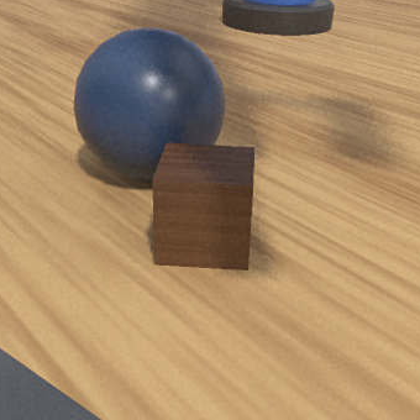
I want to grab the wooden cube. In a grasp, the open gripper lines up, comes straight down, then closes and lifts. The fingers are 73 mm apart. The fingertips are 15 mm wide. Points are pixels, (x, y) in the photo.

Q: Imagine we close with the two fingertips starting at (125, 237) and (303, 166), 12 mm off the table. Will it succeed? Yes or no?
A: Yes
